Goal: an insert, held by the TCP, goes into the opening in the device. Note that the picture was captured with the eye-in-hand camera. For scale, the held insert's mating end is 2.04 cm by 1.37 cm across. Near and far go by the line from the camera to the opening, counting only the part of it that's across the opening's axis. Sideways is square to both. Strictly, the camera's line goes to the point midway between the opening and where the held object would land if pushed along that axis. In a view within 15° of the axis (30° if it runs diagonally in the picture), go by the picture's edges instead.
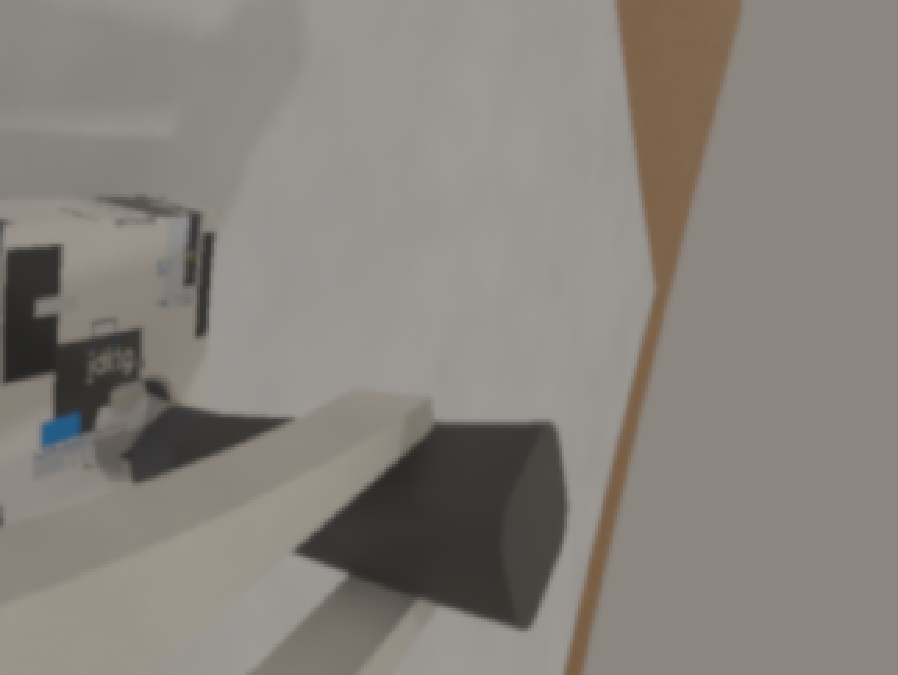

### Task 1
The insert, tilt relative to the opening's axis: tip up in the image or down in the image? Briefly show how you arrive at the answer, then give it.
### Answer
Tip at (162, 451)
50 mm back along its center line: (412, 506)
If it were straight, that would be at (413, 536)
The difference has a component of 28.9 px up in the image
At about 6.14 px/mm, that's 28.9 / 6.14 = 4.7 mm
Its back end leans asin(4.7 / 50) = 5° that way, so its tip points down in the image
So: down
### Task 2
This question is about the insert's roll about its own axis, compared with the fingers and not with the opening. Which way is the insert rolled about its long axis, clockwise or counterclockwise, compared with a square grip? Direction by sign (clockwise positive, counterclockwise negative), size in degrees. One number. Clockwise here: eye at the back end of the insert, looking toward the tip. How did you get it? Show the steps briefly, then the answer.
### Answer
Across its tip, its midline runs from (151, 420) to (172, 480)
Square in the fingers, that would run from (157, 416) to (167, 485)
So it's rolled about 16° counterclockwise
So: -16
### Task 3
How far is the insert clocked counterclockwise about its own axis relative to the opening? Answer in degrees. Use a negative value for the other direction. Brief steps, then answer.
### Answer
Across its tip, its midline runs from (151, 420) to (172, 480)
Matched to the opening, that would run from (159, 415) to (165, 486)
So it's rolled about 21° counterclockwise
So: 21
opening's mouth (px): (138, 427)
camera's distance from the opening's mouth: 19.4 cm
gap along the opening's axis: 6.3 mm
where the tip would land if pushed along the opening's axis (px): (135, 440)
